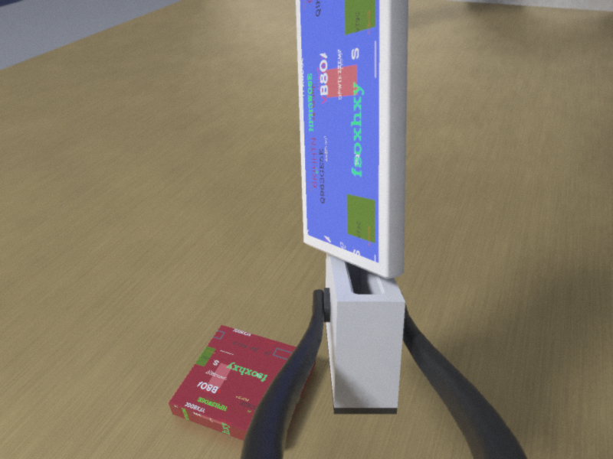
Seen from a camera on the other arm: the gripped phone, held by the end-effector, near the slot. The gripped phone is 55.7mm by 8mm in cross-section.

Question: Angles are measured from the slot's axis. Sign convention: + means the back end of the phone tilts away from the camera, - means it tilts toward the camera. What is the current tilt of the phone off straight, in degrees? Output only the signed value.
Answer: +3

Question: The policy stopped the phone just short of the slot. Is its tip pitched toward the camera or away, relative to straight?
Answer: Its tip is pitched toward the camera.

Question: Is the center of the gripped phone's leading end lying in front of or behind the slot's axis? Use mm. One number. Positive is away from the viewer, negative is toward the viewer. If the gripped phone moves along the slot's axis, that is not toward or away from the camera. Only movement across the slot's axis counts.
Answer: -2.4

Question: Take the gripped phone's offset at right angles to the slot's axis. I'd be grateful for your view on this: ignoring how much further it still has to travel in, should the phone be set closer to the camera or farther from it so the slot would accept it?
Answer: farther

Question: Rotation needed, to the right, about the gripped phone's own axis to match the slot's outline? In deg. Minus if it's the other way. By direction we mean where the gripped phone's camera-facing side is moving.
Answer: -29

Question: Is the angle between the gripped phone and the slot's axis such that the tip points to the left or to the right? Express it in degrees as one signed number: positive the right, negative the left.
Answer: +3

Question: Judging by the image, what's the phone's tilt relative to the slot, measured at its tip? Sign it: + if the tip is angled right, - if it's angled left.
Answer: 3°
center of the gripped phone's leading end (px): (348, 258)
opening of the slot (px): (358, 262)
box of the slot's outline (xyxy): [341, 238, 382, 293]
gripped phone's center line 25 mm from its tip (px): (347, 192)
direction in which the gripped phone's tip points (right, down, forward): [0.03, 0.97, 0.23]
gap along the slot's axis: 2.2 mm
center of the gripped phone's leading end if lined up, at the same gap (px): (359, 256)
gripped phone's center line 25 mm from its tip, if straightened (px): (350, 193)
